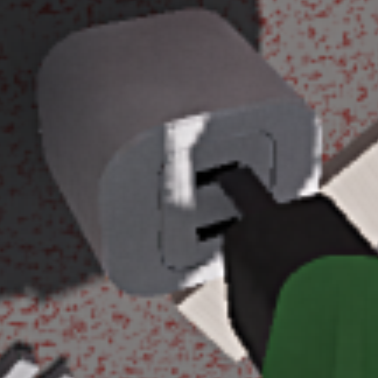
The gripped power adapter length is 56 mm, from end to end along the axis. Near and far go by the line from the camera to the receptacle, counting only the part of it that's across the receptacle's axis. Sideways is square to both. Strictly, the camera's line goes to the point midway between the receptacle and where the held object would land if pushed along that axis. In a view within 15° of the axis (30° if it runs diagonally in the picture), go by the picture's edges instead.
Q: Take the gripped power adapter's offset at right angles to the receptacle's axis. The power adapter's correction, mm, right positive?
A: -3 mm
